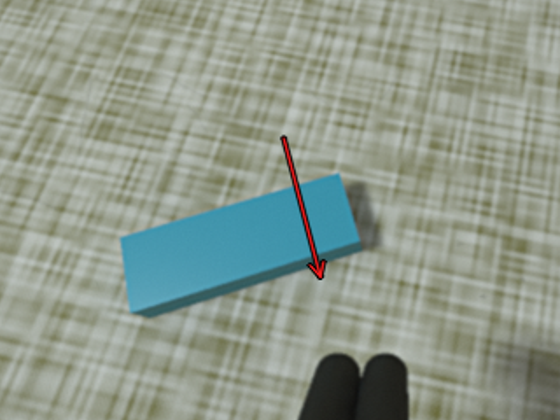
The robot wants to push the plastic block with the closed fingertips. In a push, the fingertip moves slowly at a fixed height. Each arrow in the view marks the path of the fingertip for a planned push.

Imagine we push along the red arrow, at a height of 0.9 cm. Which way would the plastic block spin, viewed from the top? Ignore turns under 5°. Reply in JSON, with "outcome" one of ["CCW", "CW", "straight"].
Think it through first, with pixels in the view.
The push goes from (283, 138) to (320, 276).
In the view, it goes mostly down.
The center of mass is at (245, 244).
The push's line passes right of the center of mass.
Pushing down, right of the center of mass, turns it clockwise.
Answer: {"outcome": "CW"}
